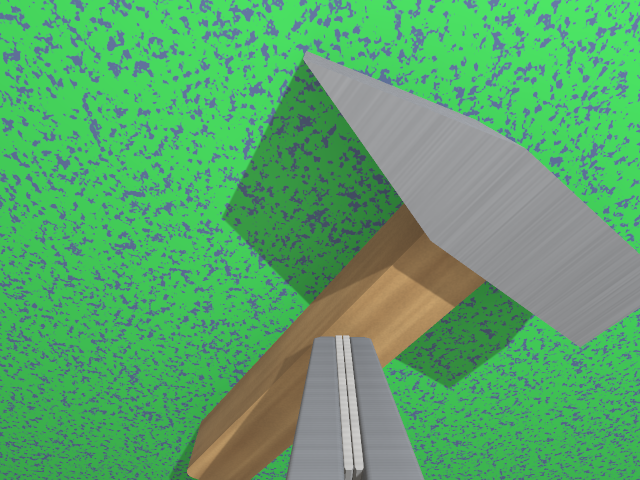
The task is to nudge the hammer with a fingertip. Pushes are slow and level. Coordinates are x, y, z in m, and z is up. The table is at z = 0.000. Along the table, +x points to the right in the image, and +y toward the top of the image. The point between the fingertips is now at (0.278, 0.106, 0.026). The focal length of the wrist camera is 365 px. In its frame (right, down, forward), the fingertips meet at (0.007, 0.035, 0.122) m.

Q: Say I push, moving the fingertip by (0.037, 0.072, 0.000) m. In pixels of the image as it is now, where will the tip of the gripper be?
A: (507, 124)

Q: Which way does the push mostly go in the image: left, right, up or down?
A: up

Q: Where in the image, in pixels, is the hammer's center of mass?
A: (479, 229)

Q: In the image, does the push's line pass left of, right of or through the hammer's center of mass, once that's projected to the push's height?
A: Left of it

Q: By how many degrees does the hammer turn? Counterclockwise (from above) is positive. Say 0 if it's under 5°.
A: -39

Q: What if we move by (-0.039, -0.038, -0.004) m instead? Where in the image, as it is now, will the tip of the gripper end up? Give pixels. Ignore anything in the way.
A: (238, 407)

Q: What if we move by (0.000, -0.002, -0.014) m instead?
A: (340, 321)
